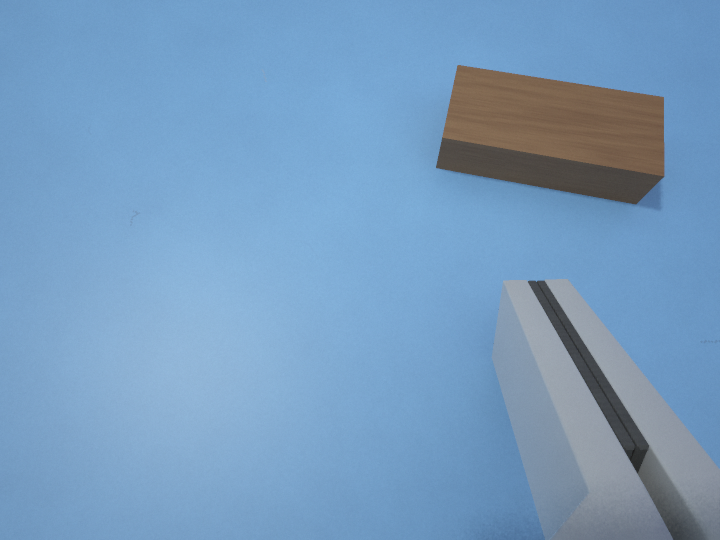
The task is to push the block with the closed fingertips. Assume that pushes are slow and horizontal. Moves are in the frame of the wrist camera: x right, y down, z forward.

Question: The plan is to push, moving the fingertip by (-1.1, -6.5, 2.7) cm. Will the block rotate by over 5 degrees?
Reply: Yes.
